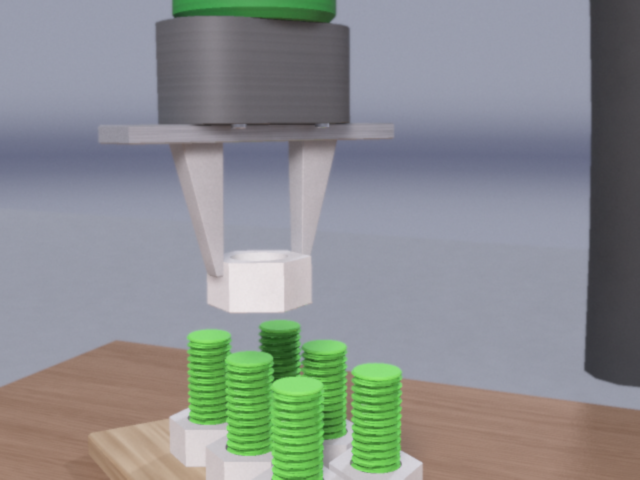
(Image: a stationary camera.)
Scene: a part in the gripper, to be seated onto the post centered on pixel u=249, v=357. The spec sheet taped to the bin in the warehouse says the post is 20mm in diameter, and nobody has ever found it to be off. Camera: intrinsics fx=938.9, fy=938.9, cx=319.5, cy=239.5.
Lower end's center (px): (259, 303)
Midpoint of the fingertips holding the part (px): (259, 271)
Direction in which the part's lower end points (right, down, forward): [0.01, 0.99, 0.12]
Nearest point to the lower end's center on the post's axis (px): (248, 280)
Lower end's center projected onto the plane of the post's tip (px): (260, 389)
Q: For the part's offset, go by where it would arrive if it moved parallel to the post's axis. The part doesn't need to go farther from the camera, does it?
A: Yes, it does.
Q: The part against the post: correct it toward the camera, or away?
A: away
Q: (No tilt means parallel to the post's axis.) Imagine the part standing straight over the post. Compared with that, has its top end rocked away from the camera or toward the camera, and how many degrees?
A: Away from the camera, 2 degrees.
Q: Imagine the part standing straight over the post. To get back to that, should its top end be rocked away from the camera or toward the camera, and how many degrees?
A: Toward the camera, 2 degrees.
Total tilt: 2°
